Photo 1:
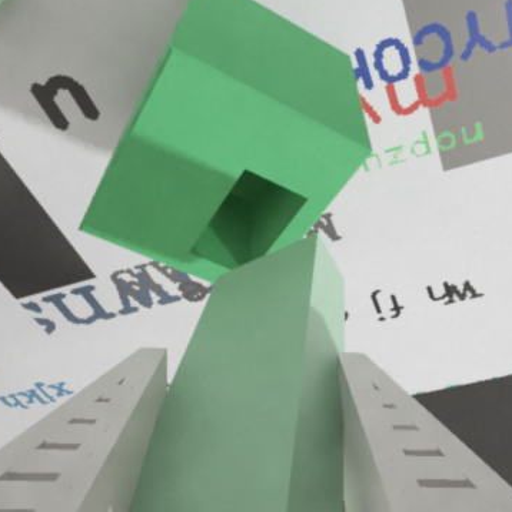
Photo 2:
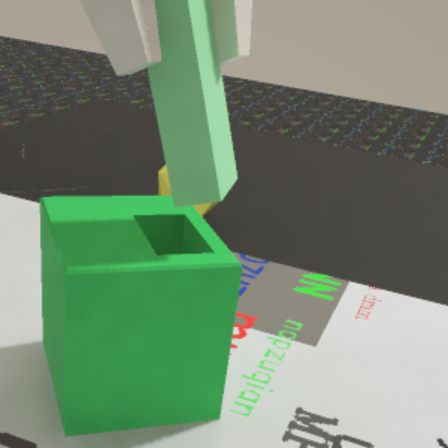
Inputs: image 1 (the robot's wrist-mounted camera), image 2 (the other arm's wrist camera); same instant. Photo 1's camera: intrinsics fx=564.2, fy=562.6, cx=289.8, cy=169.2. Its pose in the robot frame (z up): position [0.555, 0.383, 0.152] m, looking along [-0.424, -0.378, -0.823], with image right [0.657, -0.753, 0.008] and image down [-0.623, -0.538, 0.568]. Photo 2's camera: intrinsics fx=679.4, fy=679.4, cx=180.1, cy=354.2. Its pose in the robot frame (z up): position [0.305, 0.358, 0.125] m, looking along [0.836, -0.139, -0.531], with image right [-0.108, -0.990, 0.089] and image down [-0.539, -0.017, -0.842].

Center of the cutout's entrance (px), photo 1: [246, 226]
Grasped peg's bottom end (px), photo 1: [280, 278]
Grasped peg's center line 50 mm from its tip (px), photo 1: [240, 459]
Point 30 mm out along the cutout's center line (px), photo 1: [237, 330]
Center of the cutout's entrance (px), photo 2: [171, 233]
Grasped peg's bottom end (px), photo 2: [207, 192]
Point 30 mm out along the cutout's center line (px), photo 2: [181, 124]
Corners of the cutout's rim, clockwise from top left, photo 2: [132, 215], [184, 214], [215, 252], [157, 255]
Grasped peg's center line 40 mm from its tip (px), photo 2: [180, 36]
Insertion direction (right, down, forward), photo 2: [-0.09, 0.84, 0.53]
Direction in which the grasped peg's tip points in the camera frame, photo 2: [0.19, 0.89, 0.42]
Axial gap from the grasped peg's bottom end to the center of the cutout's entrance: 12 mm
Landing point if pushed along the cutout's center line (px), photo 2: [202, 232]
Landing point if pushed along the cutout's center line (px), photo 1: [280, 241]
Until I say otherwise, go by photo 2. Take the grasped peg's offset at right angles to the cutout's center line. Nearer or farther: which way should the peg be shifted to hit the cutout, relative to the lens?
Nearer
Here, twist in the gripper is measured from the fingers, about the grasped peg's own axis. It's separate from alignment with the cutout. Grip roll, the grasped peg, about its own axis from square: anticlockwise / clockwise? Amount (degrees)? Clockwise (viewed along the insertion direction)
Anticlockwise, 30.6 deg
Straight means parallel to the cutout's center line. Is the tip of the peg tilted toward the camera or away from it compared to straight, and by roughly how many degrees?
Toward the camera, 6.1°
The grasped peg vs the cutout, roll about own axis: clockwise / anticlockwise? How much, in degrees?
Clockwise, 30.3 deg
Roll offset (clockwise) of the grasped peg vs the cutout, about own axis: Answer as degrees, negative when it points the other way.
30.3
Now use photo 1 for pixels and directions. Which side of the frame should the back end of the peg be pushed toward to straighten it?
Right
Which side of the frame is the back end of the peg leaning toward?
Left
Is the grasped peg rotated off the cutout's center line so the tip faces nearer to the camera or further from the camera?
Further
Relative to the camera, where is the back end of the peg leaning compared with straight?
Toward the camera
